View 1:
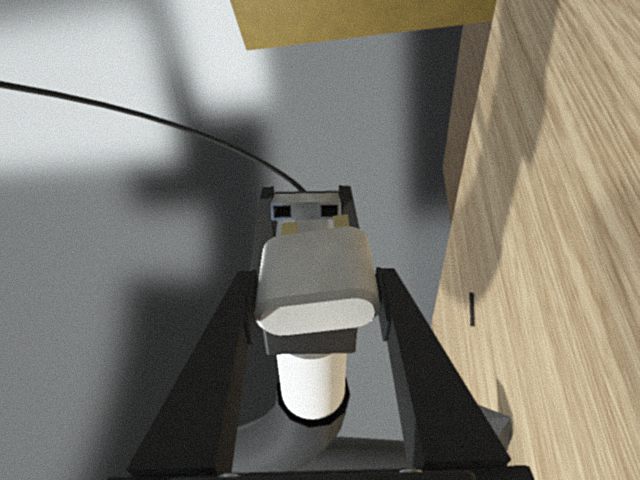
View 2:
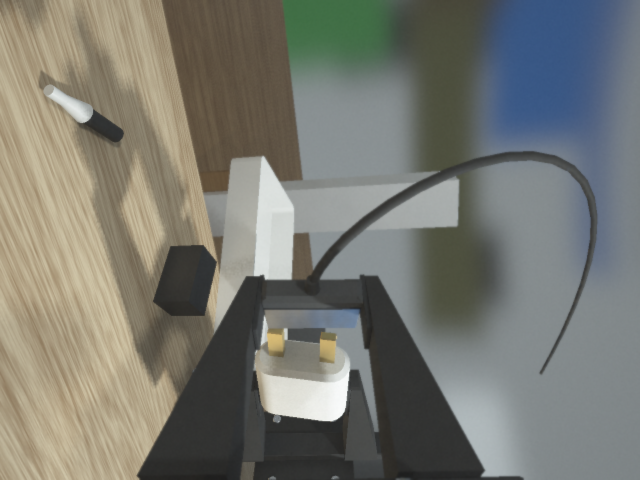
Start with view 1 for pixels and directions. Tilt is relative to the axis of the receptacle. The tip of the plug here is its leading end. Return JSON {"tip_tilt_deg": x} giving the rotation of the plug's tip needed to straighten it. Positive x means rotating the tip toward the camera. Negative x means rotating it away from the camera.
{"tip_tilt_deg": -20}
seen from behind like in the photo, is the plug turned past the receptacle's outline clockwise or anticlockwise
anticlockwise
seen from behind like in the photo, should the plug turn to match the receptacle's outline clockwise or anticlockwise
clockwise
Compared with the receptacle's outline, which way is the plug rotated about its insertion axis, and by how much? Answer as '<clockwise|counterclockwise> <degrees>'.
counterclockwise 9
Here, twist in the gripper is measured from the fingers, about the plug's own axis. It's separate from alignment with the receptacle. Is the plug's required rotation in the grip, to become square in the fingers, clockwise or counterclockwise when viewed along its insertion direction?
Clockwise
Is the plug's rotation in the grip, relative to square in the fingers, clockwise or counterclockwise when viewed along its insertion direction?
Counterclockwise
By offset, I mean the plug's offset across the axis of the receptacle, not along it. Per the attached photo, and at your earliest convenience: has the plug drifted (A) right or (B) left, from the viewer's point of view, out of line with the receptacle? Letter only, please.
A
